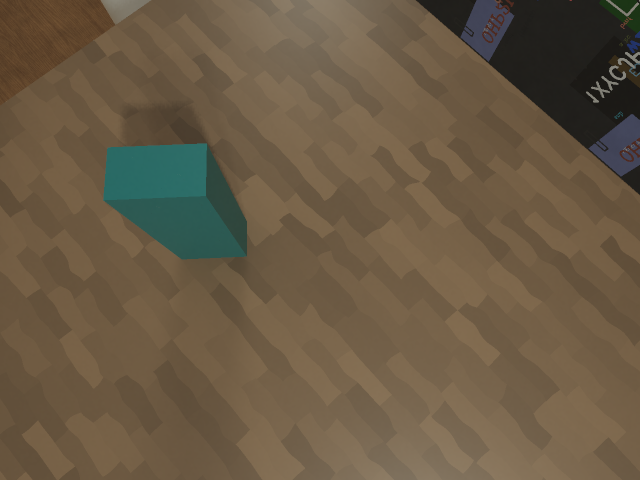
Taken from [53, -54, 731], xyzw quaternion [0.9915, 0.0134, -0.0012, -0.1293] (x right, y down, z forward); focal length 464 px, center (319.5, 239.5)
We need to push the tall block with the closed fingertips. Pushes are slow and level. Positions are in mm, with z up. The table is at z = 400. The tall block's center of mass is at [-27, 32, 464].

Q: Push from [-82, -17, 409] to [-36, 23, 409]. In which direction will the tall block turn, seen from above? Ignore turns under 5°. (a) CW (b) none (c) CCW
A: a
